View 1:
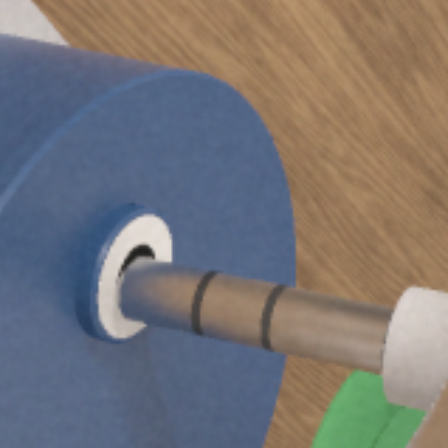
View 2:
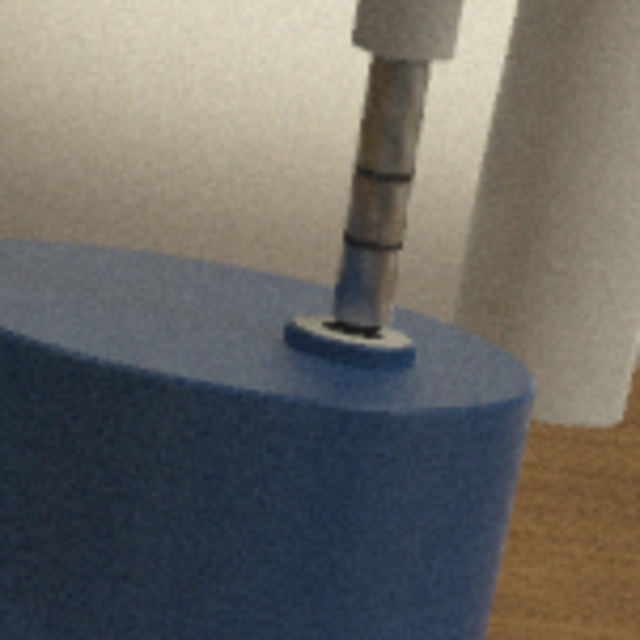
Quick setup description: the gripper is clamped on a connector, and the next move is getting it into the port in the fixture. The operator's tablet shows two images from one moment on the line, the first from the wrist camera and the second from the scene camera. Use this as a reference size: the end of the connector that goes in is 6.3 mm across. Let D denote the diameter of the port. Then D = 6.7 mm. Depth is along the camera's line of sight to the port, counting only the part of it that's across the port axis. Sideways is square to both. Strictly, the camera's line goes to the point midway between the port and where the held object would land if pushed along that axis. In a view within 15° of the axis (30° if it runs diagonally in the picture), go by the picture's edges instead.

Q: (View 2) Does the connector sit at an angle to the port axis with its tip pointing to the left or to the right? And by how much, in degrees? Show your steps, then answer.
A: Tip at (359, 325)
30 mm back along its center line: (402, 49)
If it were straight, that would be at (414, 47)
The difference has a component of 11.1 px to the left
At about 9.66 px/mm, that's 11.1 / 9.66 = 1.1 mm
Its back end leans asin(1.1 / 30) = 2° that way, so its tip points to the right
Answer: 2° right
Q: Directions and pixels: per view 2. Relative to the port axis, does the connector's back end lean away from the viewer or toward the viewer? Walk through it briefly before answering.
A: If it were straight, the connector would be seen about 80° from end-on
It's seen about 75° from end-on
Its back end leans 80 - 75 = 5° toward the viewer, so its tip points away from the viewer
Answer: Toward
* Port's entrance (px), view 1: (136, 276)
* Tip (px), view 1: (127, 286)
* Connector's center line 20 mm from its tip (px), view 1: (307, 324)
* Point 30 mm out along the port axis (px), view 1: (397, 347)
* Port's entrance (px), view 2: (352, 330)
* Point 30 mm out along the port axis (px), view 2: (407, 51)
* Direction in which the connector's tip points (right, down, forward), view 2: [-0.14, 0.95, 0.27]
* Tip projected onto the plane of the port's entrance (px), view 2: (359, 329)
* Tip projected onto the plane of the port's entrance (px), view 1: (125, 285)
